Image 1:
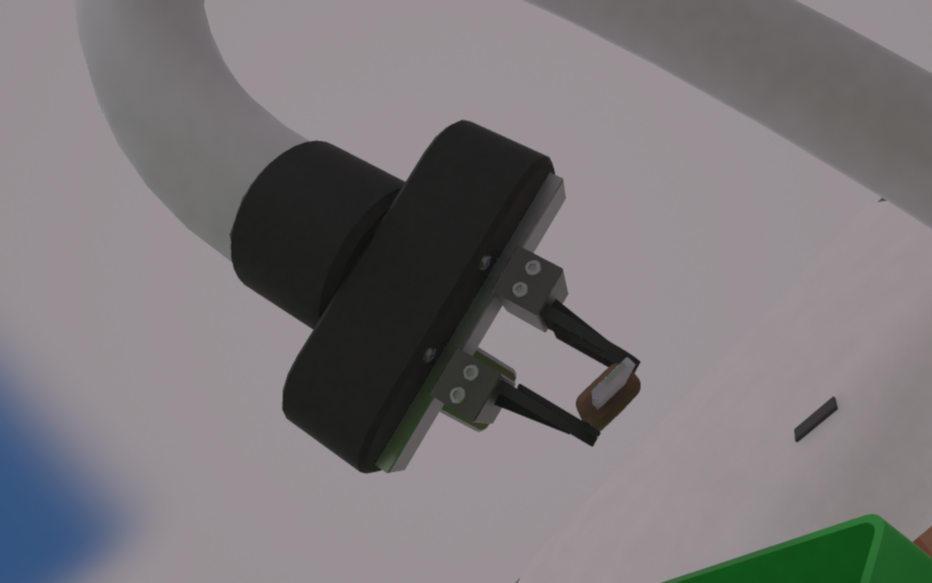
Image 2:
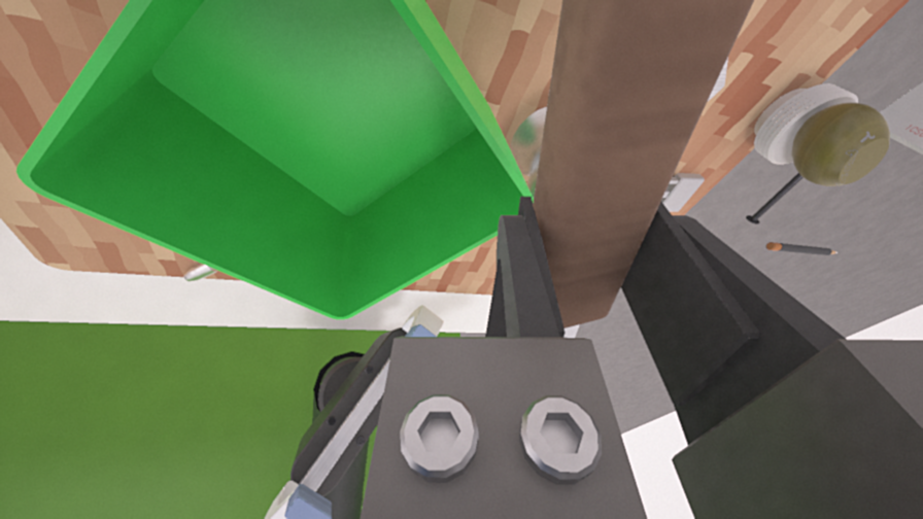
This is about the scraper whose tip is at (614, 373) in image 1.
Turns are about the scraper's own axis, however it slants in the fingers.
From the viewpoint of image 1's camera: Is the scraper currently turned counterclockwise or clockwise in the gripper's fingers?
clockwise

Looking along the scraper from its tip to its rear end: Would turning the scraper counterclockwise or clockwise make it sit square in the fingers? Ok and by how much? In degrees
counterclockwise, 16°

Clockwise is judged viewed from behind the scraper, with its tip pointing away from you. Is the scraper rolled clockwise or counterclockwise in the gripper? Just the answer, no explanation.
counterclockwise
